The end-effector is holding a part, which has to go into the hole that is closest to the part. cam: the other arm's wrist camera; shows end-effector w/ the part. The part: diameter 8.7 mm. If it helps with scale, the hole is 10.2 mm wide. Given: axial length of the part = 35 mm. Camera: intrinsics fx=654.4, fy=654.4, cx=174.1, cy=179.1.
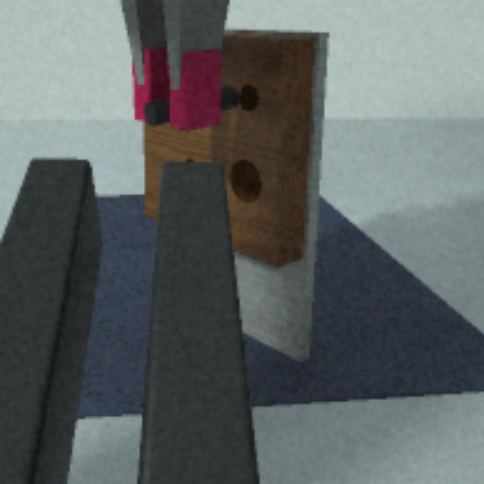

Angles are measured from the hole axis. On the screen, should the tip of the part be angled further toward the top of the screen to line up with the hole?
No
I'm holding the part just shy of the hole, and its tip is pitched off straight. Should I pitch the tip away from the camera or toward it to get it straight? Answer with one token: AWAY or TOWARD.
AWAY
